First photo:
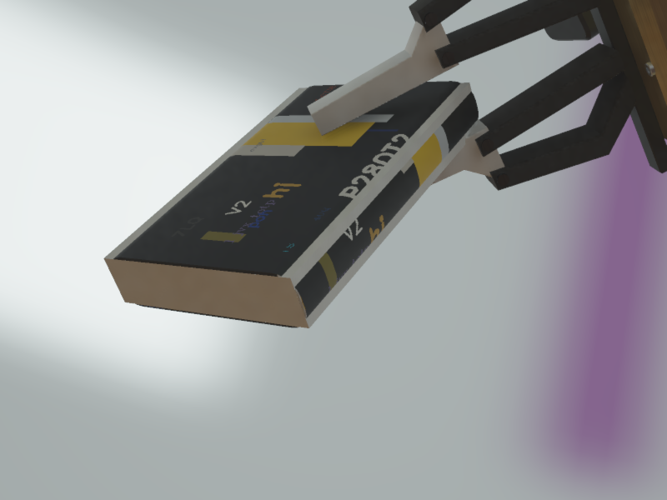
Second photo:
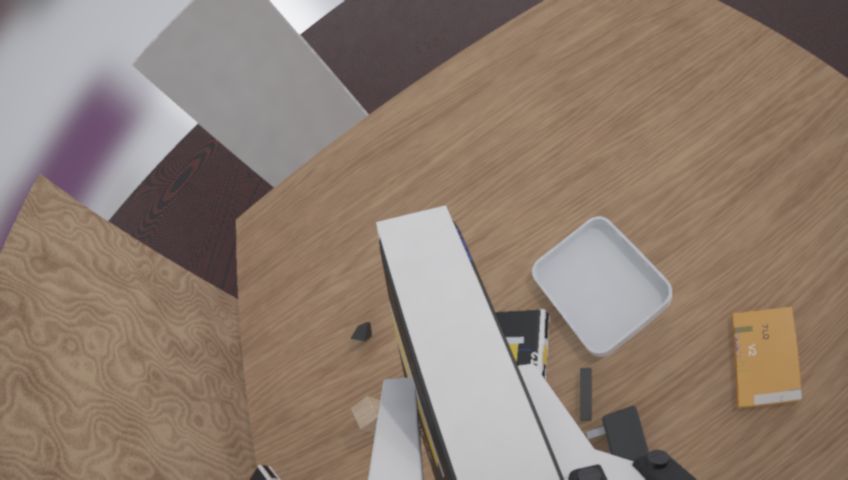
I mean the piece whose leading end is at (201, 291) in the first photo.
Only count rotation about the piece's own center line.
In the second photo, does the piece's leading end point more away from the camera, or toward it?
away

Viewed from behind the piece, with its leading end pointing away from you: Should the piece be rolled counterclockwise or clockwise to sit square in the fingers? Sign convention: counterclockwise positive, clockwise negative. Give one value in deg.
-12

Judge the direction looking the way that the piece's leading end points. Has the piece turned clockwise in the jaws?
no

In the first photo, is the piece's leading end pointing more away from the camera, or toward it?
toward
